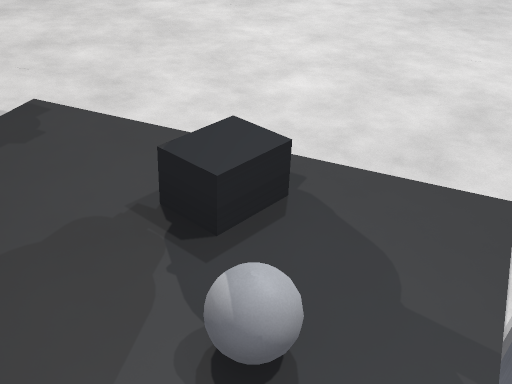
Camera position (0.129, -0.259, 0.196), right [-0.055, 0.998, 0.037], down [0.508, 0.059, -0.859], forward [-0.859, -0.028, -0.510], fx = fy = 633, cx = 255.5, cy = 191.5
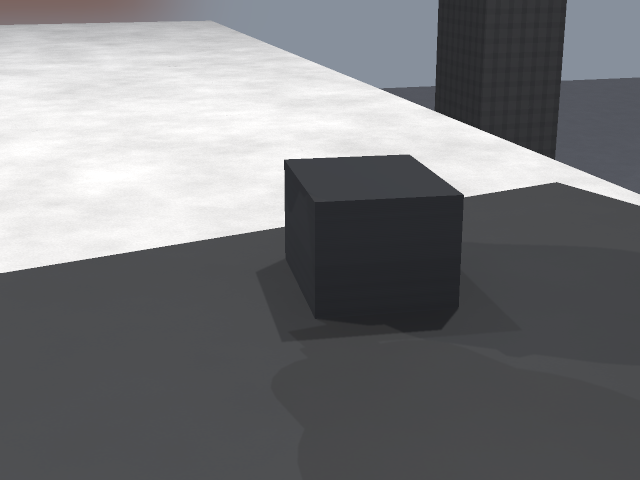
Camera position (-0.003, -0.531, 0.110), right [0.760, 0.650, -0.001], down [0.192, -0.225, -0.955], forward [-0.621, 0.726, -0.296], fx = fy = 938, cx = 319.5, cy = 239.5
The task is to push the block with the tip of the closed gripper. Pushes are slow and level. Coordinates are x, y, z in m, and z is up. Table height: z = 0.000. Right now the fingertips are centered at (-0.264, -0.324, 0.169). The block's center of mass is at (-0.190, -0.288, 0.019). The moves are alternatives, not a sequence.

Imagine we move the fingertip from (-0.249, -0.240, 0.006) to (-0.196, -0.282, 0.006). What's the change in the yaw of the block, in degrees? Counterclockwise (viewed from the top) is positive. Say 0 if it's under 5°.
0

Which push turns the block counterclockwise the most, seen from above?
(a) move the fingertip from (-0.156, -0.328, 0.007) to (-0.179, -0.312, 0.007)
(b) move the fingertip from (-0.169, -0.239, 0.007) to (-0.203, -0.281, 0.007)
(b)
